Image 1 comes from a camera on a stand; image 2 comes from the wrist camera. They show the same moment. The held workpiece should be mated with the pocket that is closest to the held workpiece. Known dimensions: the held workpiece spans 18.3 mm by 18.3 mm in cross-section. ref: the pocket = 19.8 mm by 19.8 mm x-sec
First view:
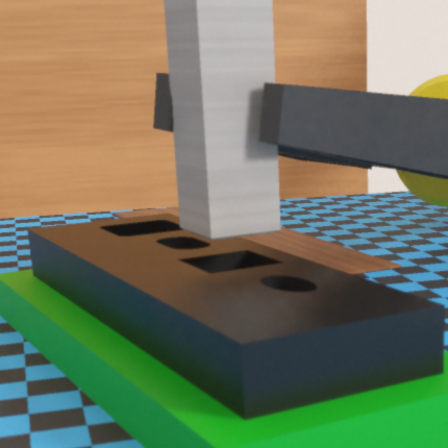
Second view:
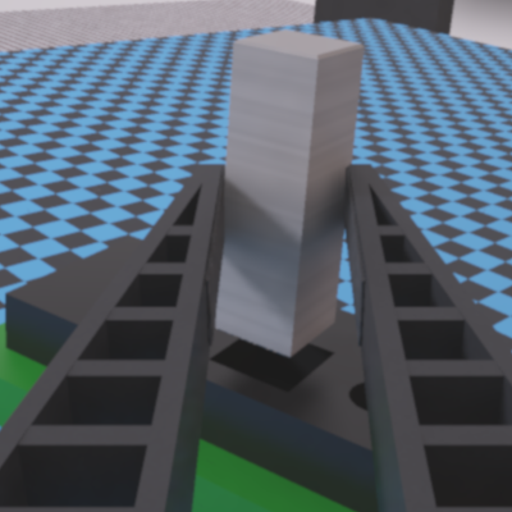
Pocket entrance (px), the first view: (230, 261)
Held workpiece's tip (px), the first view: (229, 231)
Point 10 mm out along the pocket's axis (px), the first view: (227, 220)
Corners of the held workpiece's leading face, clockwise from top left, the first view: (183, 229), (245, 222), (277, 232), (212, 240)
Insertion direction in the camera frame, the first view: [0.02, 0.94, 0.33]
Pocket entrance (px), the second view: (272, 356)
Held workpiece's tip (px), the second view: (275, 327)
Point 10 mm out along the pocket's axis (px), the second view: (276, 314)
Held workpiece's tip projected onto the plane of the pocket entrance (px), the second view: (273, 357)
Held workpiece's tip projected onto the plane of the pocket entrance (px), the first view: (231, 260)
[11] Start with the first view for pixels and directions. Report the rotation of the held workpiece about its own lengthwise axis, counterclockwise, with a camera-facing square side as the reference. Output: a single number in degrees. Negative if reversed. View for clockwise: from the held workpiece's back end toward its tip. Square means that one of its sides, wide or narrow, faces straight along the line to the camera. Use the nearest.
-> +25
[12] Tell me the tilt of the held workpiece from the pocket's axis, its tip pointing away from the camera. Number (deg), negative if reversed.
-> 0
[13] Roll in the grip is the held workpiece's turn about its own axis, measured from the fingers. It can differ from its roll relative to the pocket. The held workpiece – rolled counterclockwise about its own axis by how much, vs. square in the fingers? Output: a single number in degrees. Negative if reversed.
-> -32
